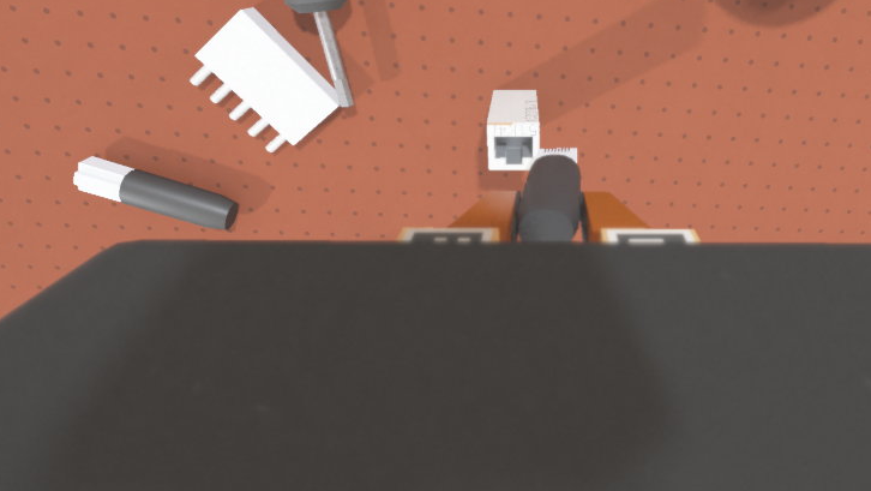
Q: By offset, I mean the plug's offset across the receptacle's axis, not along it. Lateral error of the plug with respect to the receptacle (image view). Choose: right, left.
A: Right
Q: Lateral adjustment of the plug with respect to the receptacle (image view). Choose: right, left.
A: Left
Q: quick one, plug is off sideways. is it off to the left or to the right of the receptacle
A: to the right
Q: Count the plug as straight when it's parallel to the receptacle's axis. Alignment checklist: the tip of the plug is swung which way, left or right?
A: right
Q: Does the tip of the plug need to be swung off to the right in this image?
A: No.
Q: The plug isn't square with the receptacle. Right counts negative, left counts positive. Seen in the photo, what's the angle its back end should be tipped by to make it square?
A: -6°
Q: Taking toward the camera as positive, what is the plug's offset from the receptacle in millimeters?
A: -1 mm
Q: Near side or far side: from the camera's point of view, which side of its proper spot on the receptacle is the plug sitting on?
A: Far side
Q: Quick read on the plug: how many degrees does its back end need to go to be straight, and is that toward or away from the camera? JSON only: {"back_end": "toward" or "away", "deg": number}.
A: {"back_end": "away", "deg": 4}
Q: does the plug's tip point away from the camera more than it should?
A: yes
